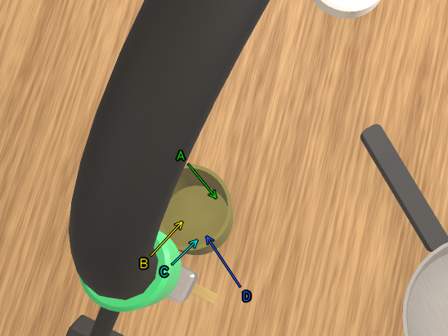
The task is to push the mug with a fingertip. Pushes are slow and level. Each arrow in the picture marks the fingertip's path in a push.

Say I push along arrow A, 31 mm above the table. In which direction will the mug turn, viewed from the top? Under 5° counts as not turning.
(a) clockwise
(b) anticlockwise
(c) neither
a

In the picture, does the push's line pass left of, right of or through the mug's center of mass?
Right of it

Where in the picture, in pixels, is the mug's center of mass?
(189, 209)

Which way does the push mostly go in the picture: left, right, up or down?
down
